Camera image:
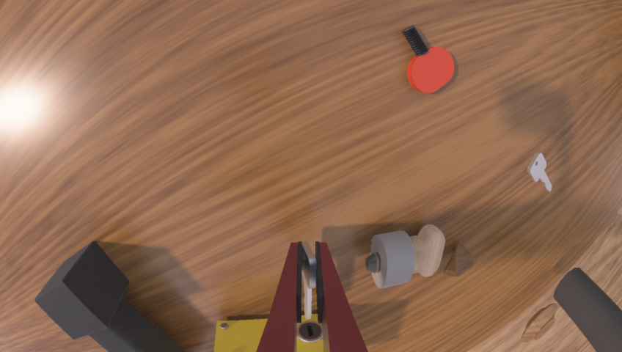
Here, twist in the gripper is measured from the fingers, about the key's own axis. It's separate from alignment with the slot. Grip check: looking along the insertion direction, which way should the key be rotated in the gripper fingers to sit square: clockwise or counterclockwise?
Clockwise
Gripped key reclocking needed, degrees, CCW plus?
-14.5°
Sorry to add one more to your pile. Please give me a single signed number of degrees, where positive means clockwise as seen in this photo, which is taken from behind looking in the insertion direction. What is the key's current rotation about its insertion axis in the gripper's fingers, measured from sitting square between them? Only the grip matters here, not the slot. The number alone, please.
-14.5
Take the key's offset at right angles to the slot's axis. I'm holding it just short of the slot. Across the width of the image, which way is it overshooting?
To the left.
